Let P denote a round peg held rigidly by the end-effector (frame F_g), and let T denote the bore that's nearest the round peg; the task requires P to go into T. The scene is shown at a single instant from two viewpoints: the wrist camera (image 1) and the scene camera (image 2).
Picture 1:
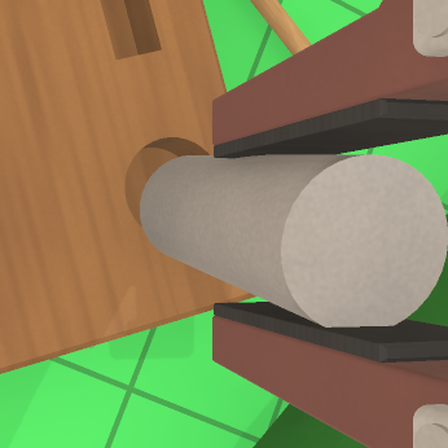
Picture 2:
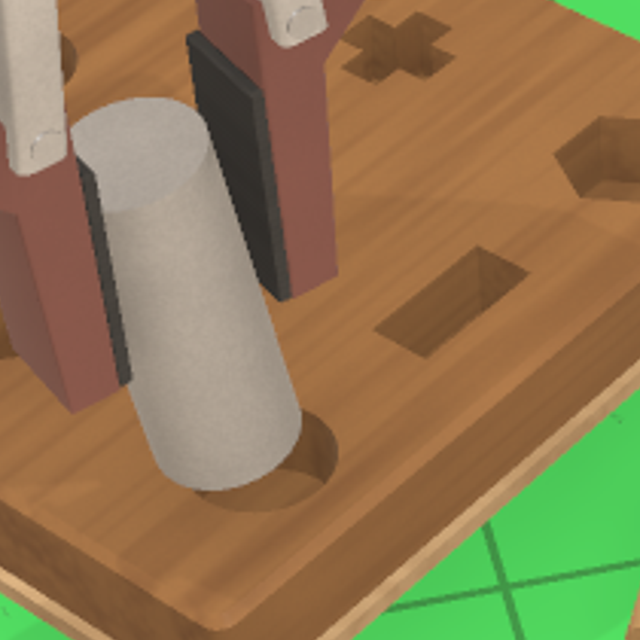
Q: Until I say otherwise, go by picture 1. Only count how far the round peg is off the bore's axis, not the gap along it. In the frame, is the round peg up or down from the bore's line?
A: It's down from the line in the frame.
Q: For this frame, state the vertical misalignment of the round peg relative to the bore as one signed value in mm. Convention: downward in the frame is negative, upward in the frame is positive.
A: -4.7 mm
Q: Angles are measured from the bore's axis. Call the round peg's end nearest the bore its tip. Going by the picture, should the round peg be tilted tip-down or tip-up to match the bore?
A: tip-down
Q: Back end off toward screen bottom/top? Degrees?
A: Toward screen bottom, 9°
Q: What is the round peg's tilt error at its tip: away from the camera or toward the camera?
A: The tip is off by 3° away from the camera.
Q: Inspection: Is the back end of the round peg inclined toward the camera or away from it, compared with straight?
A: The back end is inclined 3° toward the camera.
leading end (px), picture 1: (190, 208)
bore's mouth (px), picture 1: (174, 188)
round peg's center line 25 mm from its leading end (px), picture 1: (250, 221)
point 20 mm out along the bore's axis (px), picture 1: (217, 176)
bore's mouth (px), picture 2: (260, 456)
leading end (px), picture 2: (227, 432)
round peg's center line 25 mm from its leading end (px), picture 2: (182, 306)
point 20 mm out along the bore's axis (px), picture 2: (247, 349)
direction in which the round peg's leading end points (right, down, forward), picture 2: [0.19, 0.73, 0.65]
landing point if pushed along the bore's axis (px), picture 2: (232, 472)
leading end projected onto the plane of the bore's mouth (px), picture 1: (175, 211)
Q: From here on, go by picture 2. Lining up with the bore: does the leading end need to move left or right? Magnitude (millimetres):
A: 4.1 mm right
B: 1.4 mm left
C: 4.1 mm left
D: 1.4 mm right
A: A
